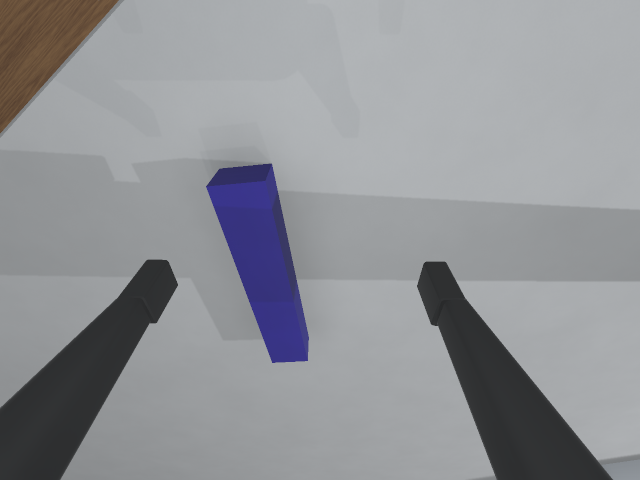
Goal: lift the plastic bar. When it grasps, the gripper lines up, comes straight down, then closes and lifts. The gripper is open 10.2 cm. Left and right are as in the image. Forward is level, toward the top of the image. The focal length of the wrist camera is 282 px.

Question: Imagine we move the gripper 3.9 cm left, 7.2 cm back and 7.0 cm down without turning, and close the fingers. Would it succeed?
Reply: Yes.

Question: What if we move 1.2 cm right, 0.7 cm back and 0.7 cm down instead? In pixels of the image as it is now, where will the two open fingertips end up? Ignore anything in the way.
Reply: (211, 272) and (438, 274)

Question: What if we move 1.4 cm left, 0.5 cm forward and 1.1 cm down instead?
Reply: (149, 248) and (383, 249)
